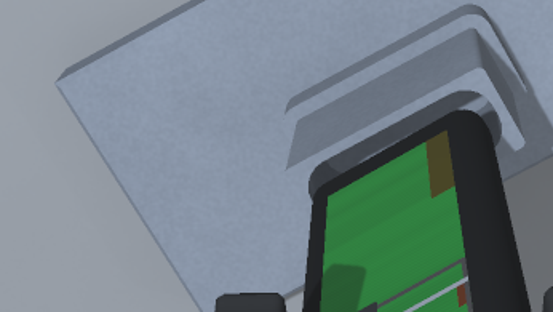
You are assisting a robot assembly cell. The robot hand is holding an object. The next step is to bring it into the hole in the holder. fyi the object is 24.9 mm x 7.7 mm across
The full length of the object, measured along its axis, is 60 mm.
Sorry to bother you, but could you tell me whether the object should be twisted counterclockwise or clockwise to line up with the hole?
Clockwise
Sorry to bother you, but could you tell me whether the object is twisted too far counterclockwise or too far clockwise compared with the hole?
Counterclockwise
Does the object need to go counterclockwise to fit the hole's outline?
No
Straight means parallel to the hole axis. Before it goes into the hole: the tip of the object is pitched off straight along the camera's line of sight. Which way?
Toward the lens
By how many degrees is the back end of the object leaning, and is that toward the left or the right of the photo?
2°, toward the right.
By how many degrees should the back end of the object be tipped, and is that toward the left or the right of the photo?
2°, toward the left.
